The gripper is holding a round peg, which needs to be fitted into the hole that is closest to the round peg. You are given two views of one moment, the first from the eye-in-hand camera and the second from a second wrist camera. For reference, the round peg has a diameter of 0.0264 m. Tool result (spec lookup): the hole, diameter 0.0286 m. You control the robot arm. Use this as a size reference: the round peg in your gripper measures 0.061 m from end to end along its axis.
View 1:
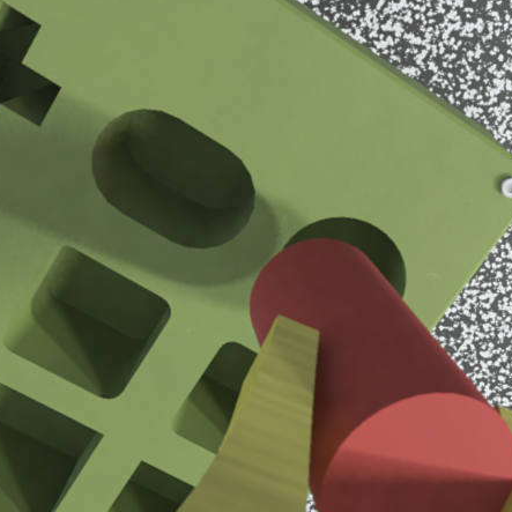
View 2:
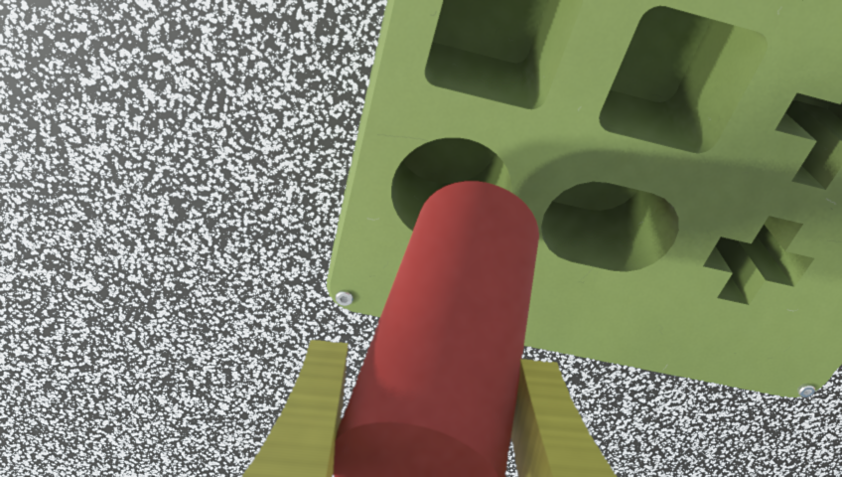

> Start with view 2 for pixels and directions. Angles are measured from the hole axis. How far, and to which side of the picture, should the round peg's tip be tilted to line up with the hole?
13° to the left

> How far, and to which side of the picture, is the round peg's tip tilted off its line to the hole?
13° to the right

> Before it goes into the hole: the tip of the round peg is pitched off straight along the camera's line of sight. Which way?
Toward the lens

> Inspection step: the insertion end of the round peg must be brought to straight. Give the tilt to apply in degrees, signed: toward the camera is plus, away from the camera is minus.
-3°

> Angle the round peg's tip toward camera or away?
away

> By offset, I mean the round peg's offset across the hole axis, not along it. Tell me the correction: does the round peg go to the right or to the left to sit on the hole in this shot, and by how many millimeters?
To the left, 5.1 millimeters

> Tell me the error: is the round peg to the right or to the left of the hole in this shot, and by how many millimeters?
To the right, 5.1 millimeters

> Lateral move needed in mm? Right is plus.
-5.1 mm

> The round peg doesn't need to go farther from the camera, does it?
No, it doesn't.

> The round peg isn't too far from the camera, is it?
Yes, it is.

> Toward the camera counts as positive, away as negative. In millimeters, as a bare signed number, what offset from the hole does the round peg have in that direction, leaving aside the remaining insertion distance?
-0.9
